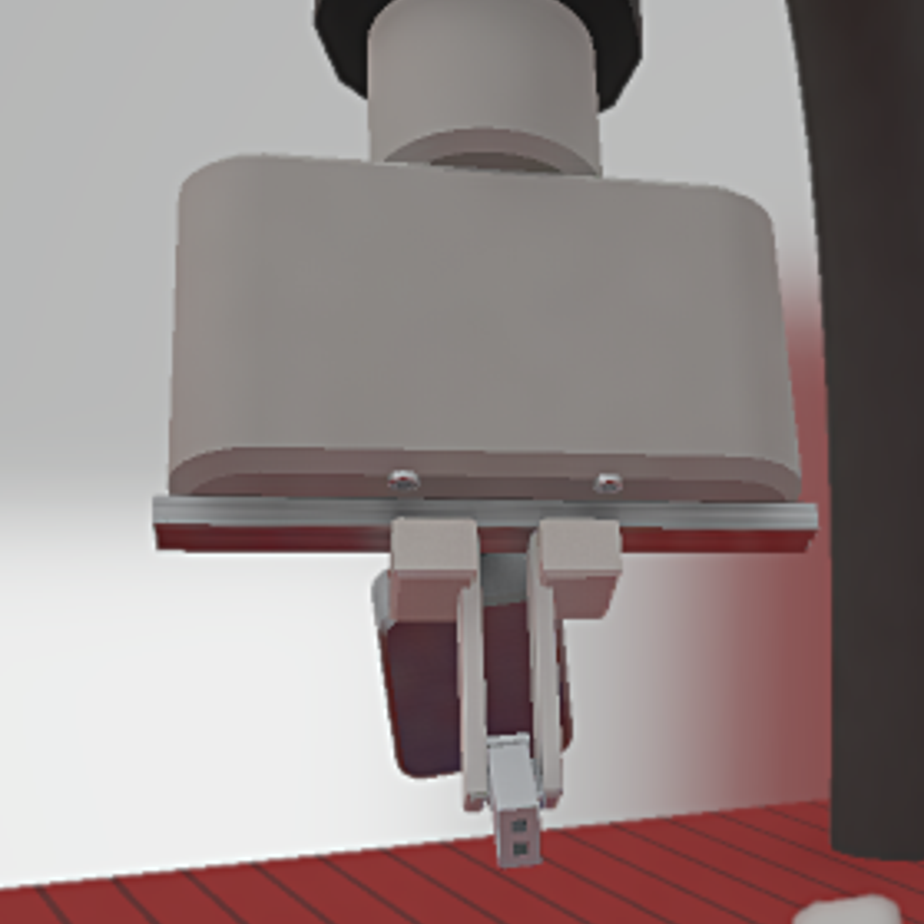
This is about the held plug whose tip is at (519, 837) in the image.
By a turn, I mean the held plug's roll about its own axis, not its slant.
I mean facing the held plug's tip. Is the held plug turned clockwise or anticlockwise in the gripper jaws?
anticlockwise
